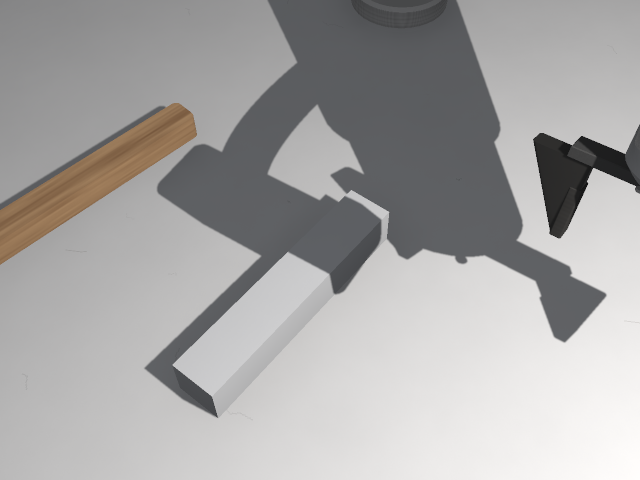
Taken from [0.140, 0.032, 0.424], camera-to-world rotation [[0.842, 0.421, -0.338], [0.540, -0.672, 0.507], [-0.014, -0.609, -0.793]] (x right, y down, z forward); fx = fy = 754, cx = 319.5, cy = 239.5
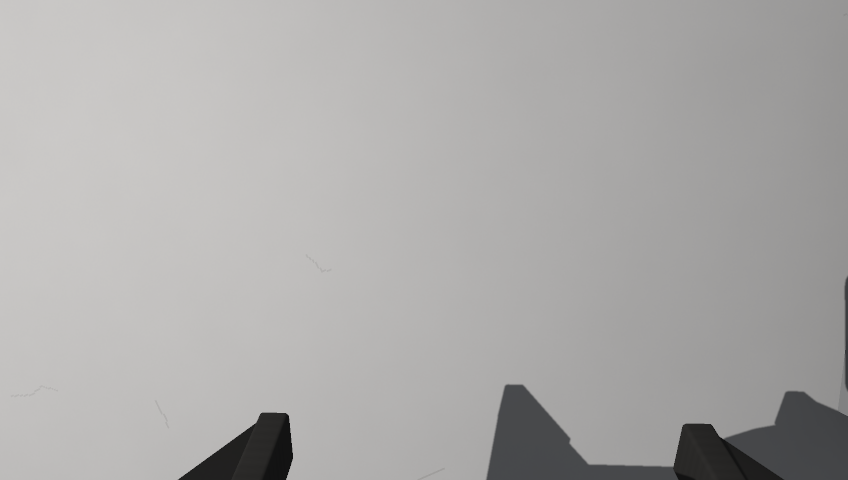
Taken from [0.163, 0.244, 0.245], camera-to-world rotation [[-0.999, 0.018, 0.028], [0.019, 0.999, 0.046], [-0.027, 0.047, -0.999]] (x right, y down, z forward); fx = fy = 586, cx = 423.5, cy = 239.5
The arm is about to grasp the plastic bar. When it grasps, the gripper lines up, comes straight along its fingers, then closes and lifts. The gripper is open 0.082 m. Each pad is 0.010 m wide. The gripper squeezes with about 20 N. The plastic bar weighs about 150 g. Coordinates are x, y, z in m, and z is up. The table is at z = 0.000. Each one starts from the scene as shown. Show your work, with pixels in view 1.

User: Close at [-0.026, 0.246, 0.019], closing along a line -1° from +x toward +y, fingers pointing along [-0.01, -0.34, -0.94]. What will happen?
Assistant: Open fingertips: [239, 263] and [343, 321]
Their height above the table: 0.019 m
Way in: clear.
The fingers overlap it by 0.014 m from their tips.
Width at the pads: 0.033 m
Once gripped, the pads press on it about 5° from head-on.
Weight: about 150 g
Center of mass: [289, 295]
The pads can hold that.
Answer: It's held firmly, and lifts cleanly.

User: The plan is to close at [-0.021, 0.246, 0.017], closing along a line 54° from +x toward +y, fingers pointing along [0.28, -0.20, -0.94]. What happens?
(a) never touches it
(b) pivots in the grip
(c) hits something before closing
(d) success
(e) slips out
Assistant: Open fingertips: [236, 316] and [356, 277]
Their height above the table: 0.017 m
Way in: a finger hits the plastic bar at [233, 306].
Answer: c

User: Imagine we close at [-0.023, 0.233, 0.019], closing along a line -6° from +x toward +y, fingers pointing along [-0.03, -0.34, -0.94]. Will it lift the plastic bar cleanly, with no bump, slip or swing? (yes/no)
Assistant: Open fingertips: [235, 274] and [333, 342]
Their height above the table: 0.019 m
Way in: clear.
The fingers overlap it by 0.013 m from their tips.
Width at the pads: 0.032 m
Once gripped, the pads press on it head-on.
Weight: about 150 g
Center of mass: [289, 295]
The pads can hold that.
Answer: yes

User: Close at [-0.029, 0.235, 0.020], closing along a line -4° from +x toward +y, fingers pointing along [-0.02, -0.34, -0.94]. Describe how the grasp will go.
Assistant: Open fingertips: [228, 268] and [329, 332]
Their height above the table: 0.020 m
Way in: clear.
The fingers overlap it by 0.012 m from their tips.
Width at the pads: 0.032 m
Once gripped, the pads press on it head-on.
Weight: about 150 g
Center of mass: [289, 295]
The pads can hold that.
Answer: It's held firmly, and lifts cleanly.
